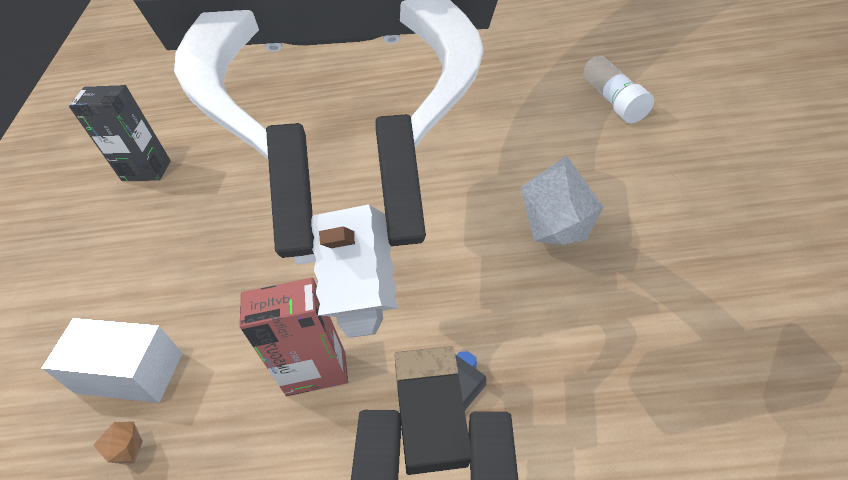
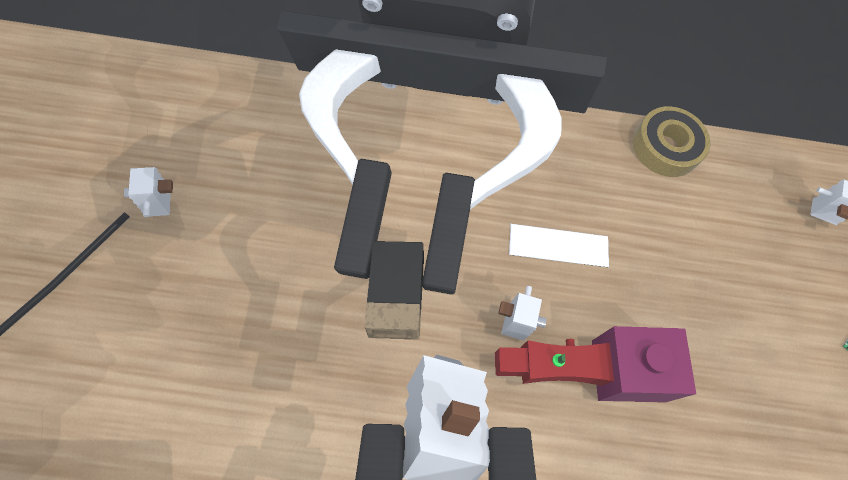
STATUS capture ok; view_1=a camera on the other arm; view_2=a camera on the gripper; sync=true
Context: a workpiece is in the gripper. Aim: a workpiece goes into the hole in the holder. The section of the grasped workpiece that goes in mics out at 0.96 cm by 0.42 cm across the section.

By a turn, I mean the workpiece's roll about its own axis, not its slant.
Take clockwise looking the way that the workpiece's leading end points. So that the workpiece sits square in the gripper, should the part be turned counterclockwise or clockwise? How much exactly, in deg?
counterclockwise, 20 degrees
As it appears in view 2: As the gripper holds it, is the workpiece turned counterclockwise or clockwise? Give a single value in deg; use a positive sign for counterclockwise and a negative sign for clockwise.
-20
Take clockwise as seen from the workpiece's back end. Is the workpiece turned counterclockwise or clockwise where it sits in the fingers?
clockwise
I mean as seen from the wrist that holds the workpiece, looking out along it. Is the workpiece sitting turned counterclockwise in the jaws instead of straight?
no
